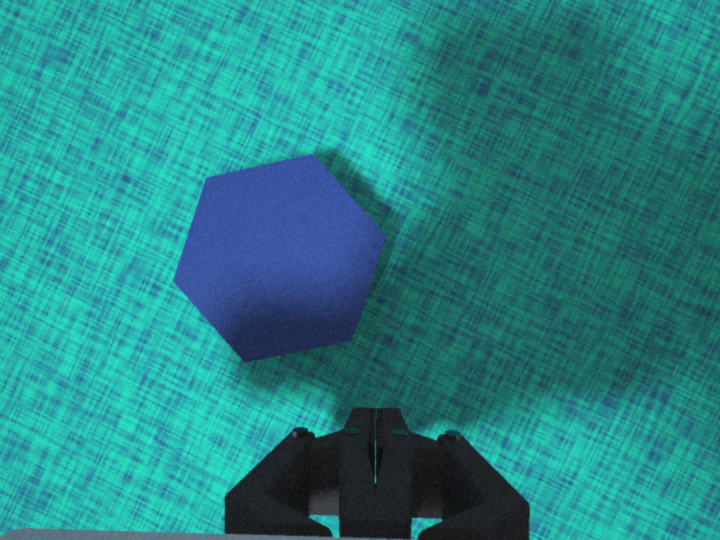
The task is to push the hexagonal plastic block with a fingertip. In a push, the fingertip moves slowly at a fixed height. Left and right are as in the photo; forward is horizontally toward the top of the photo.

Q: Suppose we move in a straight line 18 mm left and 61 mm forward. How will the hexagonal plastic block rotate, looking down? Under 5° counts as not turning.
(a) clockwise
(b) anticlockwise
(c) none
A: b

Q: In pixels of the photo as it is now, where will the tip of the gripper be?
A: (327, 265)

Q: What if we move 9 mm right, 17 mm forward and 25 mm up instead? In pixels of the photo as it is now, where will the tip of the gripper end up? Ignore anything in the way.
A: (403, 409)

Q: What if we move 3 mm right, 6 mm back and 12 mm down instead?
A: (382, 438)
